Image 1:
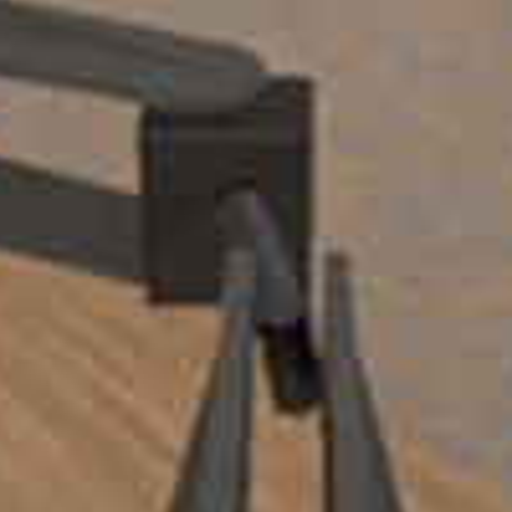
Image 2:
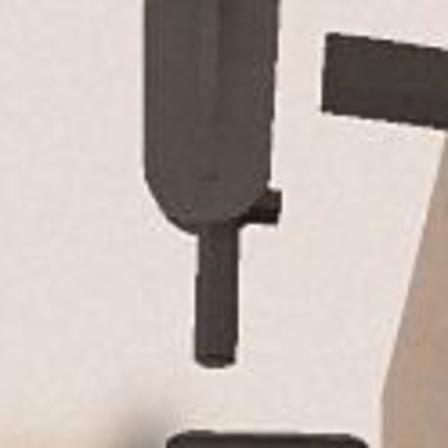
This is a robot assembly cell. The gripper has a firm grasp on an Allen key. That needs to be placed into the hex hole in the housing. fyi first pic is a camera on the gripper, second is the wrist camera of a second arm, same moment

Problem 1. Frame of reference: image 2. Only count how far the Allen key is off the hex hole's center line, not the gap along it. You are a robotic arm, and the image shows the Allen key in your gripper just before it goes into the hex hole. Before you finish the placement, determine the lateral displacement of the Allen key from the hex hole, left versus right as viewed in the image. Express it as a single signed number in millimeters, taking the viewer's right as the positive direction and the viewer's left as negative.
-6.6 mm

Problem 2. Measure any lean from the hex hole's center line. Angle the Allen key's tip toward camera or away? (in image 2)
away

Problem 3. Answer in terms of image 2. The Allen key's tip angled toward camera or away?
toward
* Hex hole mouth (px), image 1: (239, 208)
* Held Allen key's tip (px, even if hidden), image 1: (240, 211)
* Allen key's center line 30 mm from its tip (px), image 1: (280, 319)
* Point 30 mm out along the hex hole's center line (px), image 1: (231, 310)
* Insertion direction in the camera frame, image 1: [0.03, -0.59, 0.81]
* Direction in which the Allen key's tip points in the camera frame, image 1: [-0.19, -0.58, 0.80]
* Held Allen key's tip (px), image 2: (215, 363)
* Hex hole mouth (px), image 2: (249, 433)
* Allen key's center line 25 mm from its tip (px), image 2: (218, 240)
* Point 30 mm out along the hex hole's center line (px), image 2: (252, 272)
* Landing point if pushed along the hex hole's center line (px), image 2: (213, 432)
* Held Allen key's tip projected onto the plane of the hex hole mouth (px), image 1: (242, 172)

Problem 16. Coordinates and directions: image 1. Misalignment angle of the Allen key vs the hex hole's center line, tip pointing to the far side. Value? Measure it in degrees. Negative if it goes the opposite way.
+1
